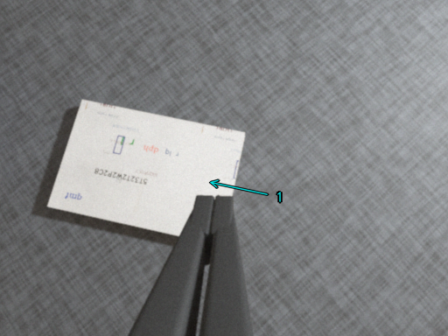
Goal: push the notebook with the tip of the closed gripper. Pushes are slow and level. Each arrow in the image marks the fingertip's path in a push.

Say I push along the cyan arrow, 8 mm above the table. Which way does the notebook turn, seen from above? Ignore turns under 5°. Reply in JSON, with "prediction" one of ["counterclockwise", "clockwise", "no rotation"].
{"prediction": "no rotation"}
